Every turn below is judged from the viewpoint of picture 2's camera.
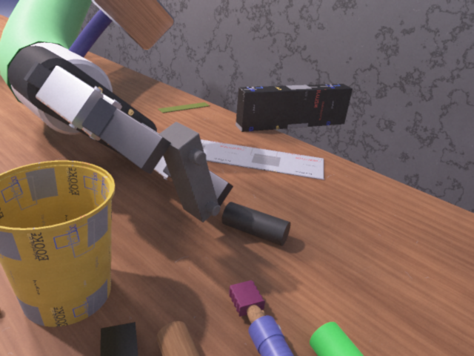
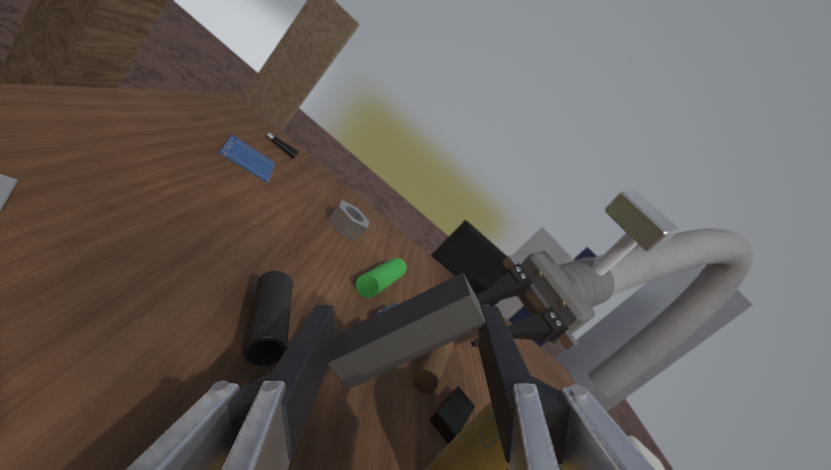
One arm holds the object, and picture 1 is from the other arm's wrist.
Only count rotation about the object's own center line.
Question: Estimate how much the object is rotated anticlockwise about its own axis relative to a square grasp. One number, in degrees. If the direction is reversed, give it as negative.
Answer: +28
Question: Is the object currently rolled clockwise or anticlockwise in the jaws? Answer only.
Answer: Anticlockwise
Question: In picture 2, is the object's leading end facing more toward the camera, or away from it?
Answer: Away
